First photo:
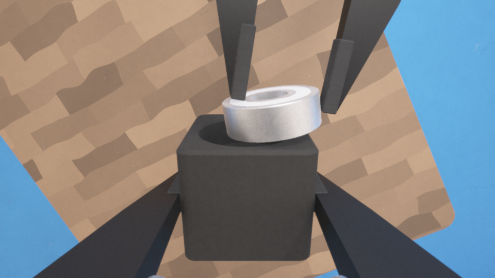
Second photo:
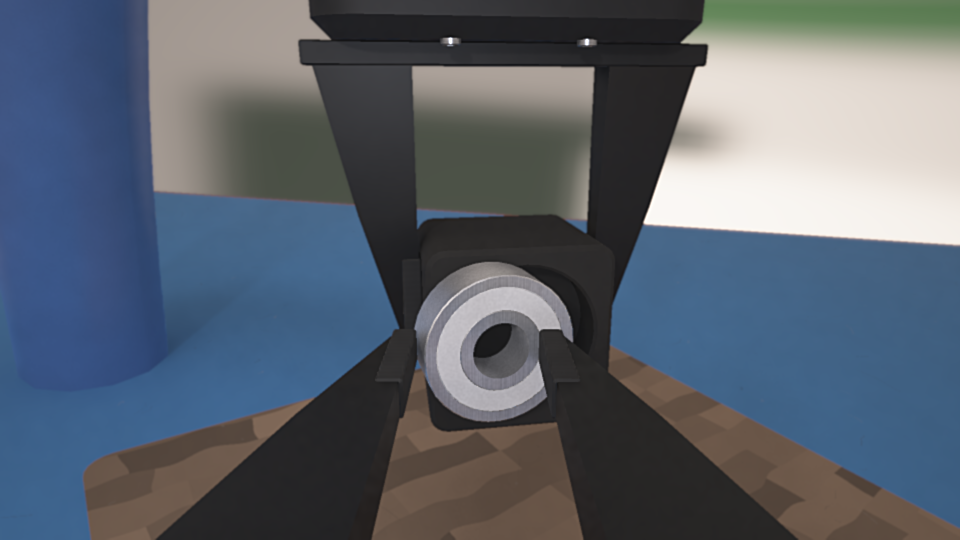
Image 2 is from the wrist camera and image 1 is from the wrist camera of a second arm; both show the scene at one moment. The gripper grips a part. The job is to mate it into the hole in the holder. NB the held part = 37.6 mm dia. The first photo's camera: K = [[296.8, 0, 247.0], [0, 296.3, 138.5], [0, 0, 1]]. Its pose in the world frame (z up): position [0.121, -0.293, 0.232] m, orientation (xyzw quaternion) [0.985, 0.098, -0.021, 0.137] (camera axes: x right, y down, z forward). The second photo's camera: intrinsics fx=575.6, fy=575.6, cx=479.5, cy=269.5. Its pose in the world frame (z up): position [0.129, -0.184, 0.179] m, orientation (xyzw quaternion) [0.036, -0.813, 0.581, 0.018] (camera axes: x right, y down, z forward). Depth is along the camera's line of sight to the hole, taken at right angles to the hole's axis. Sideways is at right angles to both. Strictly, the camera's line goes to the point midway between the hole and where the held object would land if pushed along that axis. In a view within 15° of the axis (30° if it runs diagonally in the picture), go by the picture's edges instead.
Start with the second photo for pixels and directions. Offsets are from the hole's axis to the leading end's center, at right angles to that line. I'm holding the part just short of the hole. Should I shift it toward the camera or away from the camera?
I should shift it away from the camera.

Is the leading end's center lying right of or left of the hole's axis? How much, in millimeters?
8.8 mm left

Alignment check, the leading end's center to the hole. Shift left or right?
right

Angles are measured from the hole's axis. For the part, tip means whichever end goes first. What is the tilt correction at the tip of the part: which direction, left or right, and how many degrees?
Right, 8°

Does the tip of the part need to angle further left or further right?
Further right
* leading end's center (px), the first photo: (273, 125)
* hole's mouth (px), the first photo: (245, 130)
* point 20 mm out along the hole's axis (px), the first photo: (245, 81)
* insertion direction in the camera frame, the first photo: [0.00, 0.95, 0.33]
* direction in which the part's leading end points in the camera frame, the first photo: [0.15, 0.93, 0.32]
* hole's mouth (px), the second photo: (525, 336)
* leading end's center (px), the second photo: (485, 332)
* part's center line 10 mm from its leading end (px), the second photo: (498, 347)
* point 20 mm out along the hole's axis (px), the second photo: (545, 369)
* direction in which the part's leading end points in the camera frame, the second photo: [-0.30, -0.26, 0.92]
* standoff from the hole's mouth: 3.0 mm
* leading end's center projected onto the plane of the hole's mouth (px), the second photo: (484, 328)
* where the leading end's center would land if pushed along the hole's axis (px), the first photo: (273, 132)
